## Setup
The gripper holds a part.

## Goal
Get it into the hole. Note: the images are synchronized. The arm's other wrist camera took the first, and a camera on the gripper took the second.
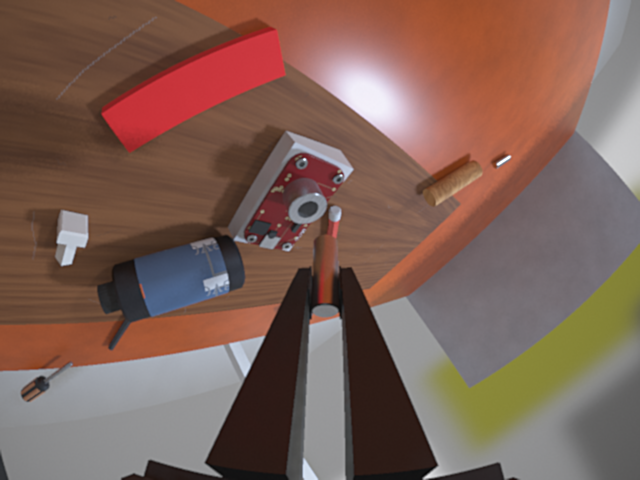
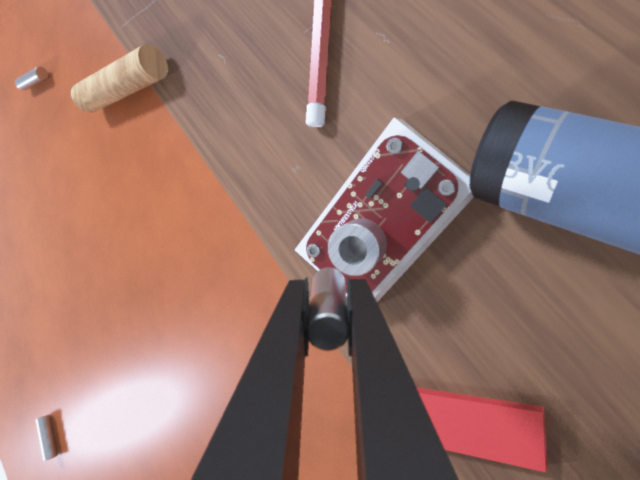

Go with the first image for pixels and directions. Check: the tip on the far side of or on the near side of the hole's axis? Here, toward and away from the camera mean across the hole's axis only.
Near side

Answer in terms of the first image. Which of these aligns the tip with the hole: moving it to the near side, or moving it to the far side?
Far side

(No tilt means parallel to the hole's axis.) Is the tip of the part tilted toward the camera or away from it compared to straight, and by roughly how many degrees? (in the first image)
Away from the camera, 8.7°

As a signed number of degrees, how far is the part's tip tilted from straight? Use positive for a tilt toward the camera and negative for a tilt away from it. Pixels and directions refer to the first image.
-8.7°

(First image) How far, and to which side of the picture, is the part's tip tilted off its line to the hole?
18.2° to the right
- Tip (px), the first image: [325, 242]
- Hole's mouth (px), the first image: [308, 209]
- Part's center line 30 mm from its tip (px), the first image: [325, 298]
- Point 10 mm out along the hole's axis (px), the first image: [314, 222]
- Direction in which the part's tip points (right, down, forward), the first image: [0.01, -0.73, 0.68]
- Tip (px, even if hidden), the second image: [328, 282]
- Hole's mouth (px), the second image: [352, 250]
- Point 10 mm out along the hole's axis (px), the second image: [344, 256]
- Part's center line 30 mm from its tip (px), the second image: [327, 322]
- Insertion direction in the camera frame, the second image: [0.37, -0.20, 0.91]
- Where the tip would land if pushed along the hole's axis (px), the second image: [352, 261]
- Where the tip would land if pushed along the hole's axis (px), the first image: [307, 203]
